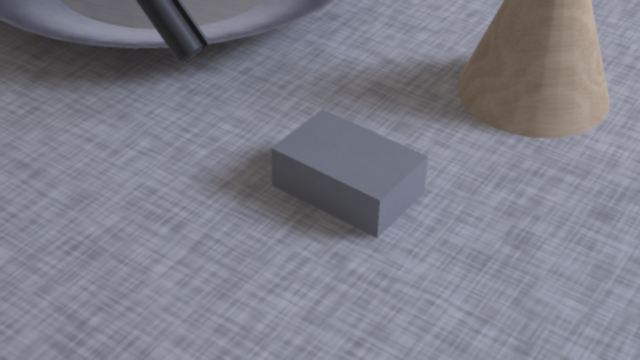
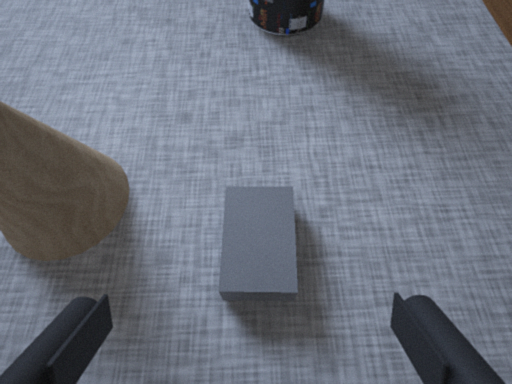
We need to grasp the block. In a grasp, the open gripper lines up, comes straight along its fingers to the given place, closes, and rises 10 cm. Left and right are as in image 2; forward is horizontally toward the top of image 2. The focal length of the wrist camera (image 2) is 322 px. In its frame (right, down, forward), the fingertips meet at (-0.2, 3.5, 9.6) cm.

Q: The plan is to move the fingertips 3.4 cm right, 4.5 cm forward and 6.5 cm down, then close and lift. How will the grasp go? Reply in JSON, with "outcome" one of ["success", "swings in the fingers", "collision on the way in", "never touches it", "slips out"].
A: {"outcome": "collision on the way in"}

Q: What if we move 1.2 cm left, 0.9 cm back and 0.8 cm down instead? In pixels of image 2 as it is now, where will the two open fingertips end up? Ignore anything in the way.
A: (75, 344) and (347, 343)

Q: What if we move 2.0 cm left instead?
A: (46, 310) and (324, 309)
